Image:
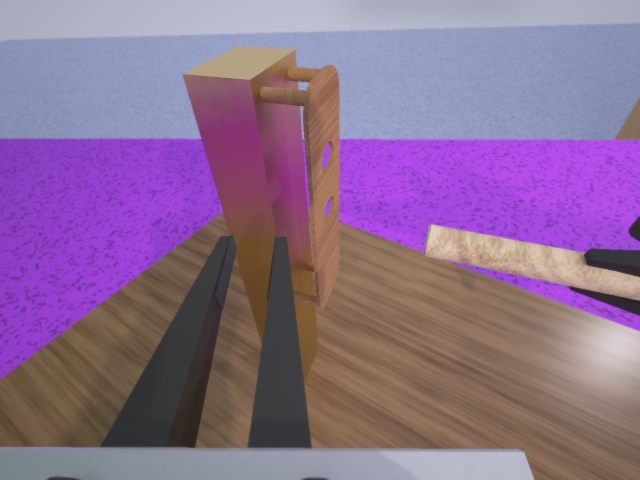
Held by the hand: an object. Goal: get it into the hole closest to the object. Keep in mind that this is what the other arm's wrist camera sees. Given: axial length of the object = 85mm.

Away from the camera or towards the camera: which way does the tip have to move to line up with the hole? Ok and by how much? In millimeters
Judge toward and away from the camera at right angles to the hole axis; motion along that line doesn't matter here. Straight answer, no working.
towards, 2 mm
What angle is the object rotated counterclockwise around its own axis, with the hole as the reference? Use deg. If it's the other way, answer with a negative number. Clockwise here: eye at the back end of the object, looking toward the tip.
+1
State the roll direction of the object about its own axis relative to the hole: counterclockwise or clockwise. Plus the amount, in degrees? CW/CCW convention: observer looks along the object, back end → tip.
counterclockwise, 1°
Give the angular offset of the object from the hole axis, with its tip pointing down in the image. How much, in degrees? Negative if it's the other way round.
0
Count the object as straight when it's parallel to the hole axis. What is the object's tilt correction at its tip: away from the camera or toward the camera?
The tip needs 2° away from the camera.
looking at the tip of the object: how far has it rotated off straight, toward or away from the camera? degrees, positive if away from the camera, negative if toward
-2°
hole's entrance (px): (329, 211)
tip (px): (426, 240)
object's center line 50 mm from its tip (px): (553, 265)
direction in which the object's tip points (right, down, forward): [-0.95, -0.20, 0.24]
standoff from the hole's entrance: 45 mm
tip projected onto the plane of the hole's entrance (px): (328, 220)
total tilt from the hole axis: 2°
